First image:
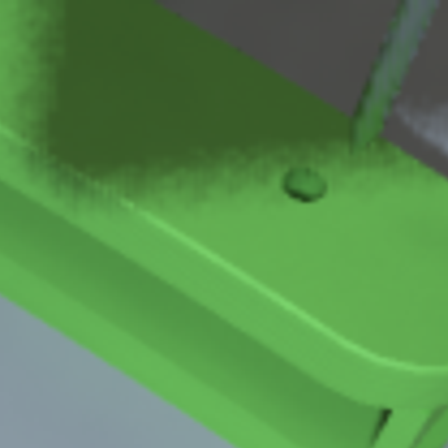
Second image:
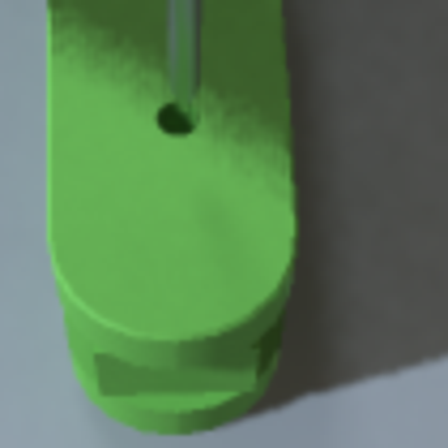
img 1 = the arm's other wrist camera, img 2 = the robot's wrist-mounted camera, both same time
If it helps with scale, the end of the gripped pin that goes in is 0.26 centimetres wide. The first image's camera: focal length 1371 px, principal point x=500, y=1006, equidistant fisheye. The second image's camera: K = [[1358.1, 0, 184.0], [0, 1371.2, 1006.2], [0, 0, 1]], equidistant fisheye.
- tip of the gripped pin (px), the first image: x=353, y=155
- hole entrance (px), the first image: x=304, y=184
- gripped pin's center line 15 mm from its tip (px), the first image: x=405, y=32
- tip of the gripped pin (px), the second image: x=184, y=109
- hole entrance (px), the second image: x=178, y=119
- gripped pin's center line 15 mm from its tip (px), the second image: x=184, y=7
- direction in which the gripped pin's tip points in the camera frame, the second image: [0.00, -0.07, 1.00]
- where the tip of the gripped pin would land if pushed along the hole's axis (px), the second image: x=184, y=145
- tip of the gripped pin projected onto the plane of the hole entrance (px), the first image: x=335, y=199
